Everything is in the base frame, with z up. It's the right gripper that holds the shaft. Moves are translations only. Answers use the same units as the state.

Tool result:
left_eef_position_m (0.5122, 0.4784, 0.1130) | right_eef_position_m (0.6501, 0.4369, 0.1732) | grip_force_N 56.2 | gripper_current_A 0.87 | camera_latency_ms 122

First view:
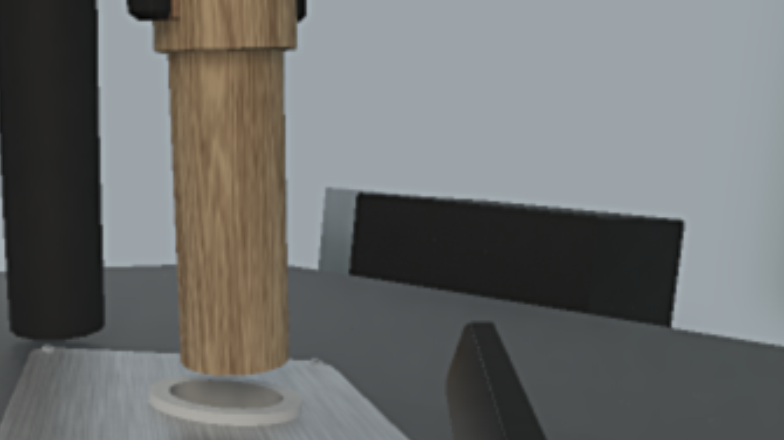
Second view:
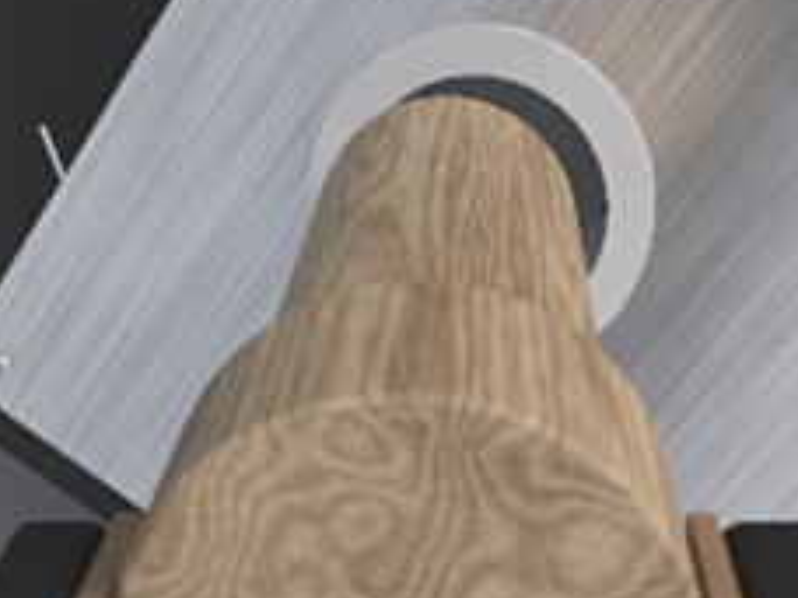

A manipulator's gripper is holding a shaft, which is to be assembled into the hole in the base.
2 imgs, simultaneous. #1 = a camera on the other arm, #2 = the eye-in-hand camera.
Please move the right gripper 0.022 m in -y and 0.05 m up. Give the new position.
(0.6501, 0.4149, 0.2232)
